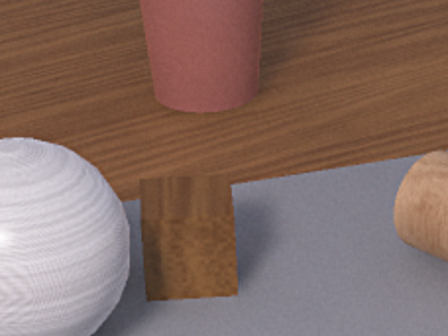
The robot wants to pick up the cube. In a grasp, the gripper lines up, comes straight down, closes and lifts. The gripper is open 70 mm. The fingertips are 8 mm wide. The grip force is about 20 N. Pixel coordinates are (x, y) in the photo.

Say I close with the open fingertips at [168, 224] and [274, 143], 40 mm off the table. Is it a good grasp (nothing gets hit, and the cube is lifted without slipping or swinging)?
No.
